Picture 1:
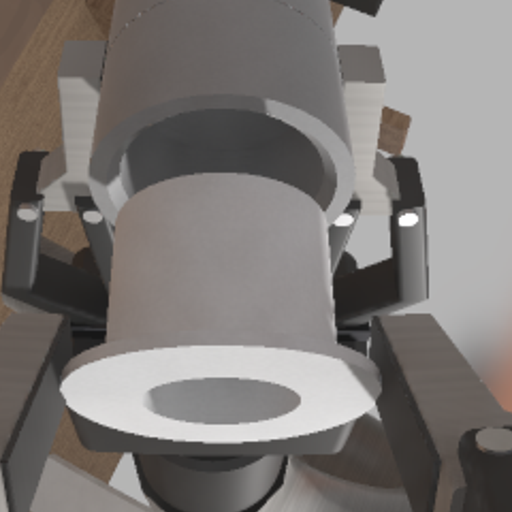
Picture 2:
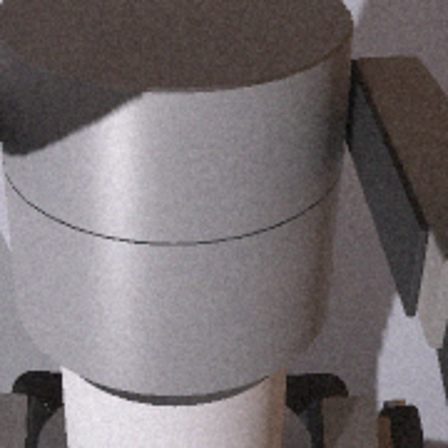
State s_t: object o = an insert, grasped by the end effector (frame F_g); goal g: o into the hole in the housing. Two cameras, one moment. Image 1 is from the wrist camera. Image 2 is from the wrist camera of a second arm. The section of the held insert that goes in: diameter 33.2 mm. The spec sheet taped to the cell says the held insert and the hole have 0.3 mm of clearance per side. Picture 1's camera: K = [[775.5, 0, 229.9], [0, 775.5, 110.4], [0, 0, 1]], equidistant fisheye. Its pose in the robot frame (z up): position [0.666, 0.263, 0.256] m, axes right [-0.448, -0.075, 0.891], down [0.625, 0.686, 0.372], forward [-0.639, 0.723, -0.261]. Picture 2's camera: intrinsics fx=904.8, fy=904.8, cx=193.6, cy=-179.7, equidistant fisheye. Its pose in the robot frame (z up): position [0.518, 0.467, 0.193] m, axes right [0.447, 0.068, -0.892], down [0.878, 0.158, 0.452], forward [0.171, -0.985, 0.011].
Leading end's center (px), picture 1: (221, 232)
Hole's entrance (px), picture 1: (221, 188)
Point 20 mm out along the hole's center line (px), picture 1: (221, 294)
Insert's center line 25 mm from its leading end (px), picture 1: (221, 383)
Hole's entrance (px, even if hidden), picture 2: (173, 289)
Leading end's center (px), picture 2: (174, 333)
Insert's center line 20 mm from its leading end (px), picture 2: (174, 429)
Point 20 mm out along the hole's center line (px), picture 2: (173, 386)
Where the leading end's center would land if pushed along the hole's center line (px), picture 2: (173, 289)
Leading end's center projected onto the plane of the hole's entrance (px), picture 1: (221, 189)
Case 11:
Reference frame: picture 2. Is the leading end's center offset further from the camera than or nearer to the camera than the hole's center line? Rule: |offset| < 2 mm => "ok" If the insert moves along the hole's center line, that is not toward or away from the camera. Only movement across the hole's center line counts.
ok
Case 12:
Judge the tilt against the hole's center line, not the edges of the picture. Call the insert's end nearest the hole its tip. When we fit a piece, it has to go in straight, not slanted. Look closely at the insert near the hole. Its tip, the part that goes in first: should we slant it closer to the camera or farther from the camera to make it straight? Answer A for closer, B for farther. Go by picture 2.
A
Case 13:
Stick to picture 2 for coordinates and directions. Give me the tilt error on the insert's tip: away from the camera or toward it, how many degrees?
Away from the camera, 4°
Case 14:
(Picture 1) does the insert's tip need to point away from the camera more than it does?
yes
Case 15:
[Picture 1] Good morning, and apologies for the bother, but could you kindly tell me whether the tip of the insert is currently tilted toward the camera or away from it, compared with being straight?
Toward
